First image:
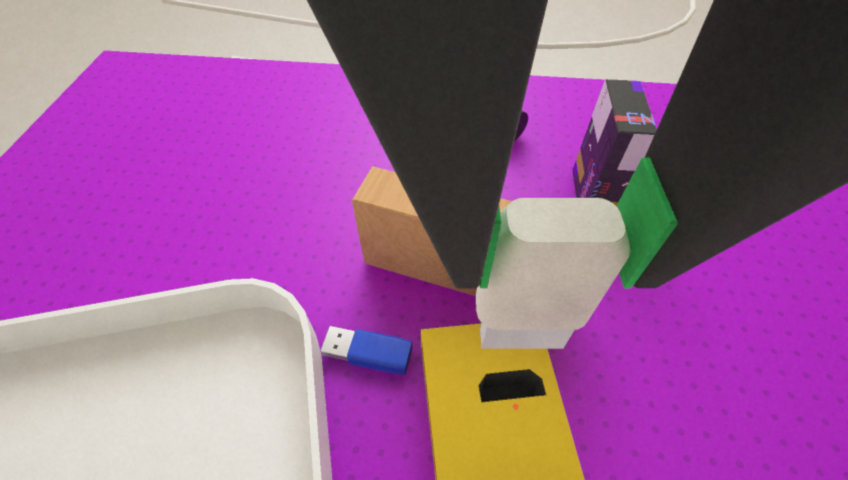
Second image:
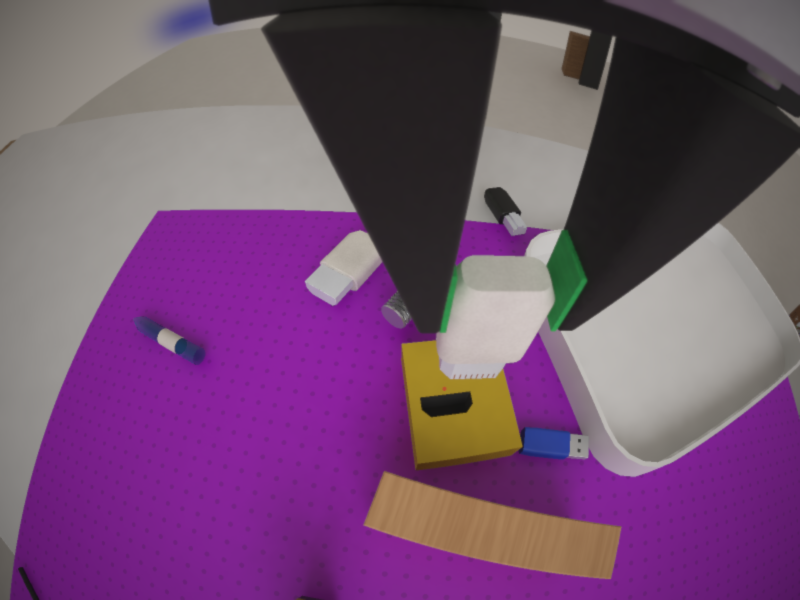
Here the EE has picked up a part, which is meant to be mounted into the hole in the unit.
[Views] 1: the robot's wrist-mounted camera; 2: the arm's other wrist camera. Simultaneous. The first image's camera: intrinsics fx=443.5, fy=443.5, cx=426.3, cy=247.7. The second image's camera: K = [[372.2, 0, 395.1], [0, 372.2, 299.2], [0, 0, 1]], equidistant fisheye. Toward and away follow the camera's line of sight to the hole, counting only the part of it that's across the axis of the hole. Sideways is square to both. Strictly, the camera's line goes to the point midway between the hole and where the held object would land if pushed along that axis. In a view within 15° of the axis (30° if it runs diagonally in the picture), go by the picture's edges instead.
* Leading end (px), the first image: (520, 333)
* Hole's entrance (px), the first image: (510, 384)
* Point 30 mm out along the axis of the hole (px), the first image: (525, 353)
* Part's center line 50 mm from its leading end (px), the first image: (561, 228)
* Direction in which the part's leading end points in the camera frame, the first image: [0.00, 0.59, 0.81]
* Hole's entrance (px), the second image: (447, 404)
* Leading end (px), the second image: (471, 366)
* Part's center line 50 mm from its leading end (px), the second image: (504, 280)
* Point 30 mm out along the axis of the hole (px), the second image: (456, 378)
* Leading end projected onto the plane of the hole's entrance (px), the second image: (455, 406)
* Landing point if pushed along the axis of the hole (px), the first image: (500, 382)
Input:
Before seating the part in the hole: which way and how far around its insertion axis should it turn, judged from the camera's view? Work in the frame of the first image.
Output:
counterclockwise 6°
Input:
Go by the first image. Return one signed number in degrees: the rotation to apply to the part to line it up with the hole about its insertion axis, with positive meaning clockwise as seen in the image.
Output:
-6
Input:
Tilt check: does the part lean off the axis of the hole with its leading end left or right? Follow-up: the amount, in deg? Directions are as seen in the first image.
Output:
0°
